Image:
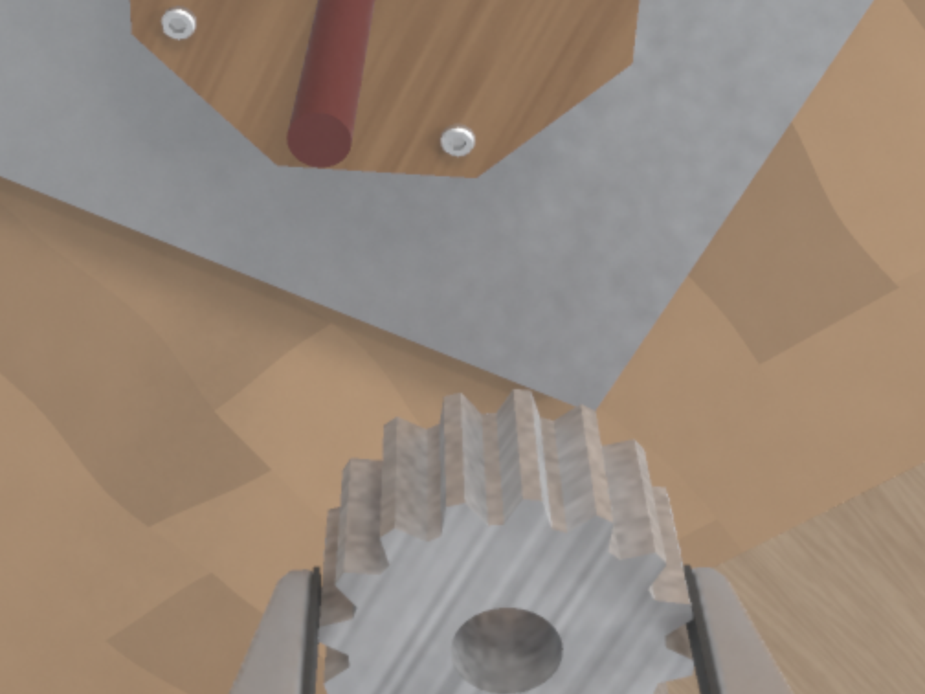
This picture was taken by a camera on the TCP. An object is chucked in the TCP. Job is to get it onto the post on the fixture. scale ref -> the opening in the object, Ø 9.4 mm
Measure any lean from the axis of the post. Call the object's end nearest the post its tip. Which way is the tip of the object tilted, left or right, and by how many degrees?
Left, 3 degrees
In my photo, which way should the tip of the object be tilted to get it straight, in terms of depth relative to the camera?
Toward the camera
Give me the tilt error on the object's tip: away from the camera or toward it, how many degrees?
Away from the camera, 5°
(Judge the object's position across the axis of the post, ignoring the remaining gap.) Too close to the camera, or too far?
Too far.
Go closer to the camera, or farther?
Closer.
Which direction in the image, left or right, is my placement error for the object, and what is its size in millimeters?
Right, 21.9 mm
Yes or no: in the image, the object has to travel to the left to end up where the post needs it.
Yes
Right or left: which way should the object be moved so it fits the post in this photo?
left
